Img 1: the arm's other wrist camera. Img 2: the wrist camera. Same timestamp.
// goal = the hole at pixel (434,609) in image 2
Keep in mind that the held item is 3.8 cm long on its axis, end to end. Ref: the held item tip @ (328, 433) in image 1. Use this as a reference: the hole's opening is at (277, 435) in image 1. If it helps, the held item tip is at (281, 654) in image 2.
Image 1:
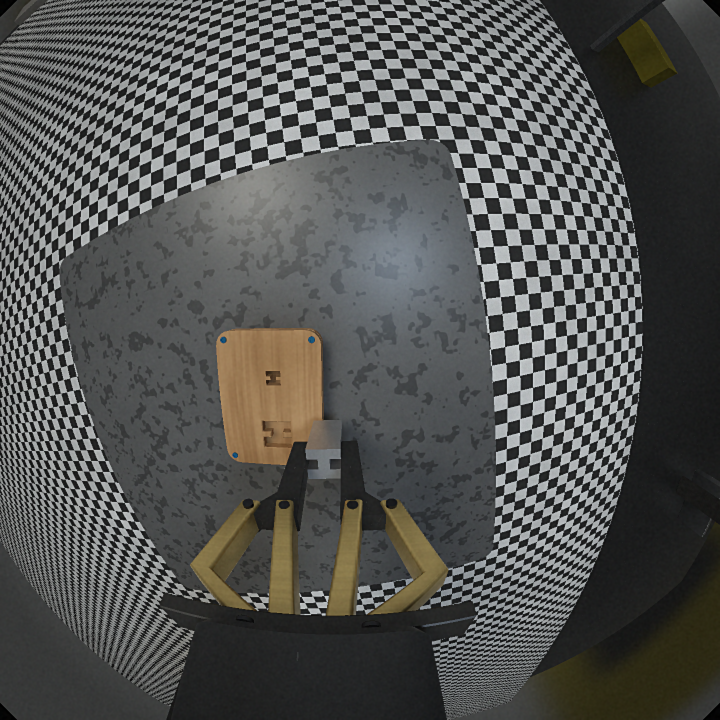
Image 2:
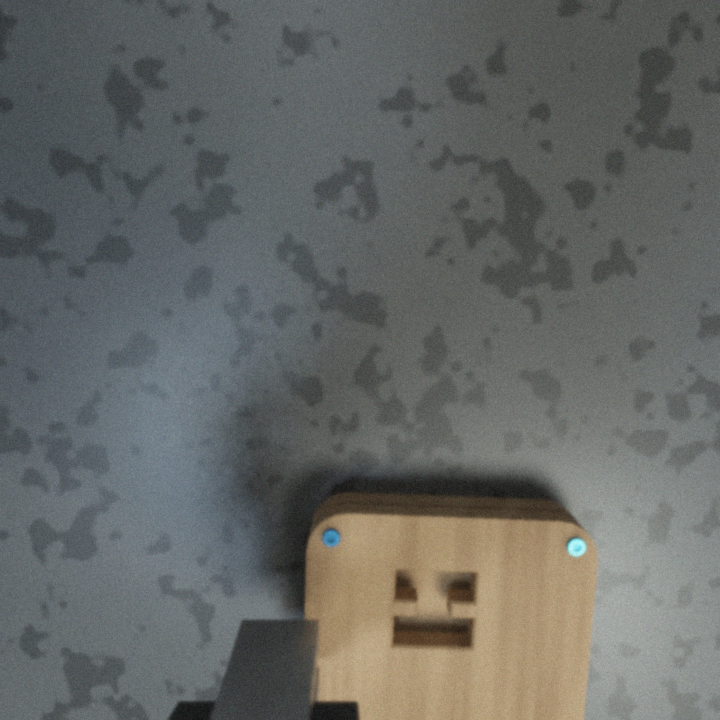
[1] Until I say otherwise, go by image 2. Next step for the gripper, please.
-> Roll the held item 2° clockwise, as seen from its back end. Move the held item 3.4 cm right and 0.6 cm towards the camera. Then push it straight in.

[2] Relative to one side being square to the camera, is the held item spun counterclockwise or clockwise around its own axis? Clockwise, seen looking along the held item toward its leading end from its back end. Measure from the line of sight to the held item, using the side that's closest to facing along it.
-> Counterclockwise
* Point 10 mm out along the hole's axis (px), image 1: (273, 441)
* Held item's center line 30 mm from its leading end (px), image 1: (325, 456)
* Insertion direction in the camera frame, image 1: [-0.04, -0.19, 0.98]
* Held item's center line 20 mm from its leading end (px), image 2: (269, 715)
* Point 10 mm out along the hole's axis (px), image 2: (439, 632)
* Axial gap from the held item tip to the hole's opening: 0.9 cm
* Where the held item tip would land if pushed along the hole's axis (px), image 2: (285, 632)
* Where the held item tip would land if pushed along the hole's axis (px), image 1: (329, 426)
